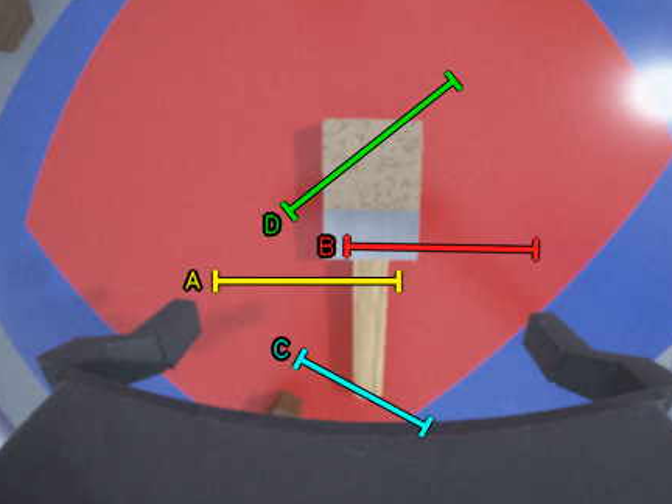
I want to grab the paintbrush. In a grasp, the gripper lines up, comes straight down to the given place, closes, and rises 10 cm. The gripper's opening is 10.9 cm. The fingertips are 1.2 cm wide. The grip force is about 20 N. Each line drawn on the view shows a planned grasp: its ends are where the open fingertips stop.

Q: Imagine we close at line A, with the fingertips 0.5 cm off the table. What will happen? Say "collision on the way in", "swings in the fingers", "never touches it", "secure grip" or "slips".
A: secure grip
